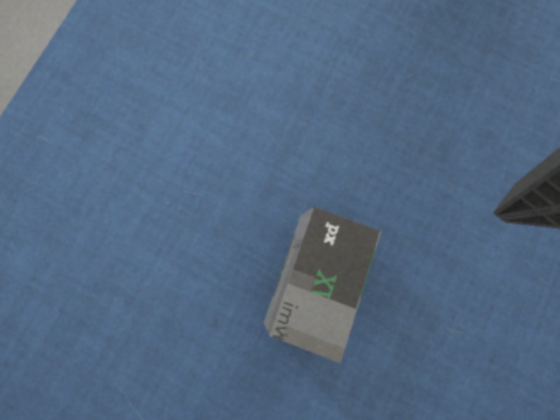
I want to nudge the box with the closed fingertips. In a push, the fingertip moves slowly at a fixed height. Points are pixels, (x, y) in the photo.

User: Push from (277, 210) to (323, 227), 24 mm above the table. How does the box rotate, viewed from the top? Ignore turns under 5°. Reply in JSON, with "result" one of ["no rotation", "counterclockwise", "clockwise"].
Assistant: {"result": "clockwise"}
